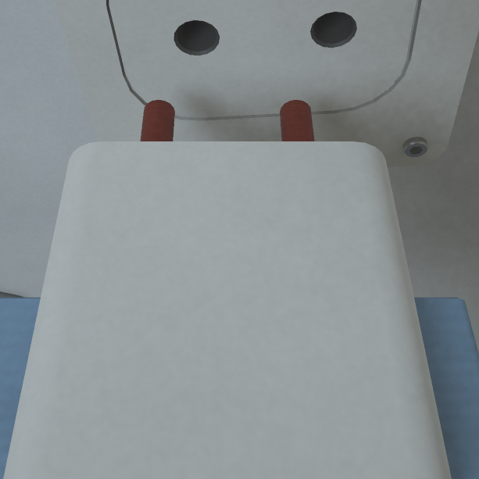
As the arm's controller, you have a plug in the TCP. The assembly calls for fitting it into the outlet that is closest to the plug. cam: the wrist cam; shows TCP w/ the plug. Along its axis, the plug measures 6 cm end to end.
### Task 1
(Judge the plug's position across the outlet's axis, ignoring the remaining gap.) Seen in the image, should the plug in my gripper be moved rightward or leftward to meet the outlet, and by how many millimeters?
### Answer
Rightward, 5.7 mm
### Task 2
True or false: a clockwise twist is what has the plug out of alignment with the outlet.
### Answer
True
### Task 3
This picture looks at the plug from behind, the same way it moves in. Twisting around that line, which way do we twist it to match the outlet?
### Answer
Counterclockwise.
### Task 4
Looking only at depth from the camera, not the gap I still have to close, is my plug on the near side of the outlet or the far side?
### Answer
It's on the far side.
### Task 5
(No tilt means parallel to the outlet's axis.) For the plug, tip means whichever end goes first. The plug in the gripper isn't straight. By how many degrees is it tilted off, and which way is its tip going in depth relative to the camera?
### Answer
6°, tip away from the camera
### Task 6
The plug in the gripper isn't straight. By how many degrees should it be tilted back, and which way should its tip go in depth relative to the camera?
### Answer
6°, tip toward the camera
